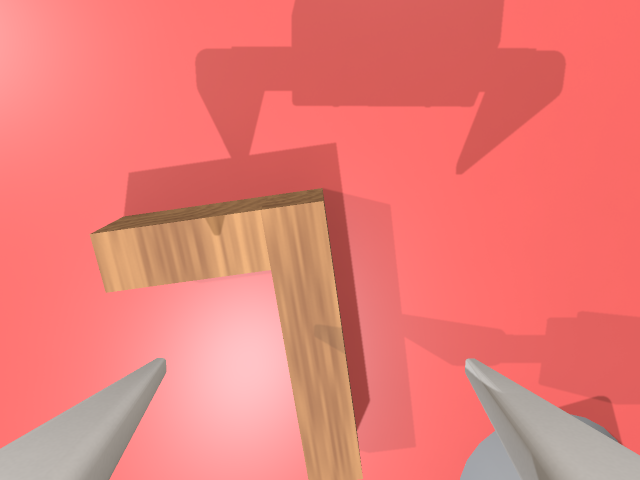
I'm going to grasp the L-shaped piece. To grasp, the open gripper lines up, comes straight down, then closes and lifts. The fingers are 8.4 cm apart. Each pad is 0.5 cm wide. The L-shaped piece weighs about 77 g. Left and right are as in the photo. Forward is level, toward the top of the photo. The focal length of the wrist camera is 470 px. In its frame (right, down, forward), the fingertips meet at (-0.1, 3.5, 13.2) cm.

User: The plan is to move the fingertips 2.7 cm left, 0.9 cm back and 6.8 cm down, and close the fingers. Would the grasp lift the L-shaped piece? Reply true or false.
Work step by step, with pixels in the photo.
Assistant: Open fingertips: (153, 303) and (351, 303)
Their height above the table: 1.0 cm
Way in: clear.
The fingers overlap it by 2.1 cm from their tips.
Width at the pads: 2.3 cm
Once gripped, the pads press on it about 5° from head-on.
Weight: about 77 g
Center of mass: (275, 305), 1.4 cm horizontally from the middle of where it's gripped
The pads can hold that.
Answer: true
